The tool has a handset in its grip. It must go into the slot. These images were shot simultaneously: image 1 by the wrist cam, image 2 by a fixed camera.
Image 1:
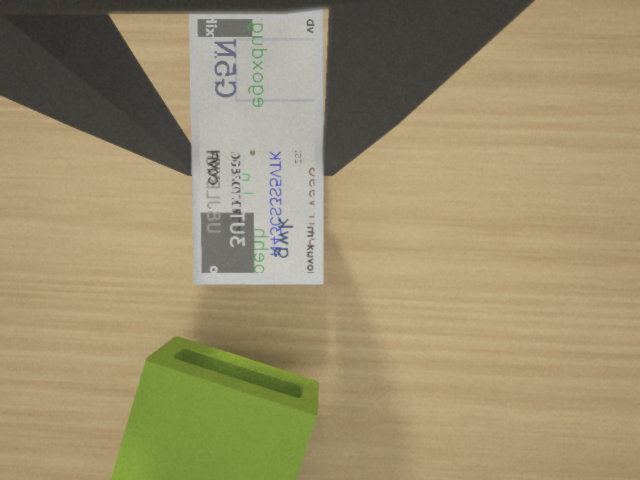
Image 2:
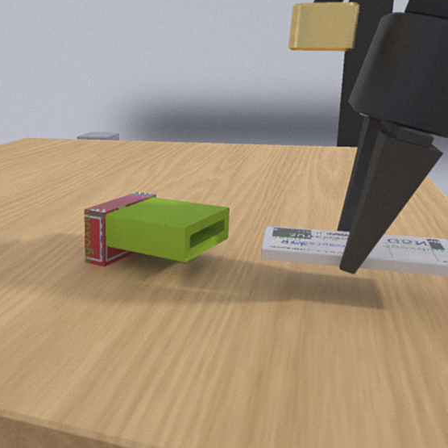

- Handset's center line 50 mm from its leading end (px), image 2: (348, 248)
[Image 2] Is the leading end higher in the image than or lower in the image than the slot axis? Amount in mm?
Higher, 1 mm
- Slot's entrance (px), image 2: (208, 233)
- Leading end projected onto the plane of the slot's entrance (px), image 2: (210, 232)
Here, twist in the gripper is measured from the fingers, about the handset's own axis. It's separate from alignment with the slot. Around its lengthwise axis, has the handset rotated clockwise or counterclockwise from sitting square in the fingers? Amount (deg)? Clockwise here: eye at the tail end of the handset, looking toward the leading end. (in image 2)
0°
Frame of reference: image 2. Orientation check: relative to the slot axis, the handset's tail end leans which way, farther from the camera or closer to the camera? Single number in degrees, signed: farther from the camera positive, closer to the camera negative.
17
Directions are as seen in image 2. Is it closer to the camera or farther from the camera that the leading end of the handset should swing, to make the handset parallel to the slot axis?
Farther
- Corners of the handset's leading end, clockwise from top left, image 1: (194, 285), (200, 282), (321, 282), (322, 285)
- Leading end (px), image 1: (259, 283)
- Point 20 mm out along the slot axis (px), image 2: (236, 238)
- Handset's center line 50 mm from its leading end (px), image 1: (258, 158)
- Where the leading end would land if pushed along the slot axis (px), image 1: (233, 369)
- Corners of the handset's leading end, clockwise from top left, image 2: (266, 226), (265, 234), (260, 258), (261, 248)
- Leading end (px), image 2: (263, 241)
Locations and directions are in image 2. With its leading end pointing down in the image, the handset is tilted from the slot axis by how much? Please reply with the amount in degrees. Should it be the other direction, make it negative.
5
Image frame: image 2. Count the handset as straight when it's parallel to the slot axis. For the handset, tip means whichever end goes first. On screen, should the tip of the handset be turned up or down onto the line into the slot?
up
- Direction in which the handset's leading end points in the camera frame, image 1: [0.00, 1.00, 0.04]
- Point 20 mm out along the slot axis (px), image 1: (253, 326)
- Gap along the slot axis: 37 mm
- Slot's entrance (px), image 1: (239, 371)
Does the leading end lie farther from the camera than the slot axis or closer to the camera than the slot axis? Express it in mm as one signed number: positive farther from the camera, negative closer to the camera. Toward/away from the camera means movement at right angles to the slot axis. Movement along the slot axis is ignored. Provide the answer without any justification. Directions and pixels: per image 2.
3
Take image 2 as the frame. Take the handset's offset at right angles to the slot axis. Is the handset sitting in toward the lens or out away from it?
out
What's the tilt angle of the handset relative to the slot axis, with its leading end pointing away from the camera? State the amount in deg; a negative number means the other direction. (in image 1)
-3
